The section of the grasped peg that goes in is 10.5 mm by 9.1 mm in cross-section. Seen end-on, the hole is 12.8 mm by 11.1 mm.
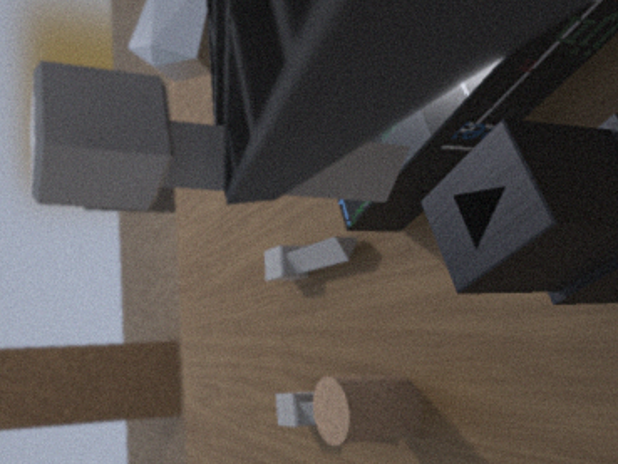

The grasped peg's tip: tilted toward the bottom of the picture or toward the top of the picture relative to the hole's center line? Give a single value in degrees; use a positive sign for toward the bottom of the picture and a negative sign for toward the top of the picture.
1
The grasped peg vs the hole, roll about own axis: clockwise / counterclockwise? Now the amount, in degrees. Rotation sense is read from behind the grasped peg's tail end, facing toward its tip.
4 degrees clockwise
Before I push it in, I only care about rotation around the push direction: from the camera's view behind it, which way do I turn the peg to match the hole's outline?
Counterclockwise
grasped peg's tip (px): (388, 167)
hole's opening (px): (477, 210)
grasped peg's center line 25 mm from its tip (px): (259, 155)
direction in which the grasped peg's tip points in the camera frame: [0.95, 0.00, 0.31]
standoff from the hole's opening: 19.3 mm
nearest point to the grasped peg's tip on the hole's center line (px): (389, 207)
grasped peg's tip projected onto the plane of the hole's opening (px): (476, 173)
